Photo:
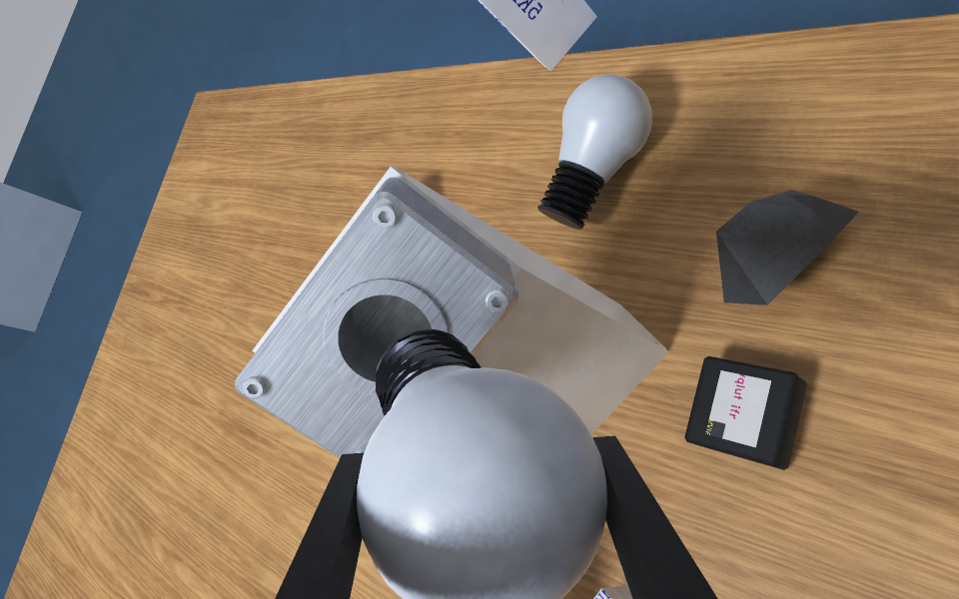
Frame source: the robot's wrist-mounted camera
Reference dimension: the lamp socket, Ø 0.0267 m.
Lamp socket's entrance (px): (385, 340)
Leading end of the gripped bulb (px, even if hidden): (424, 374)
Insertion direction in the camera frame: [-0.03, -0.30, 0.95]
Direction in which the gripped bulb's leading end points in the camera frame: [-0.26, -0.28, 0.92]
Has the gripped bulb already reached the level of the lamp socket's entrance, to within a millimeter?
No
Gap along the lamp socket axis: 21.2 mm
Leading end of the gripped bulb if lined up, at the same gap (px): (377, 370)
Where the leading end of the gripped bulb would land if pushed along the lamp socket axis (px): (428, 343)
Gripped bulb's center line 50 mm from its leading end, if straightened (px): (411, 488)
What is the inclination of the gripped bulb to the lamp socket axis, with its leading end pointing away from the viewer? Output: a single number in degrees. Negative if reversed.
4
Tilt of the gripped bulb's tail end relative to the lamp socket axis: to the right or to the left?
Right
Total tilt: 14°
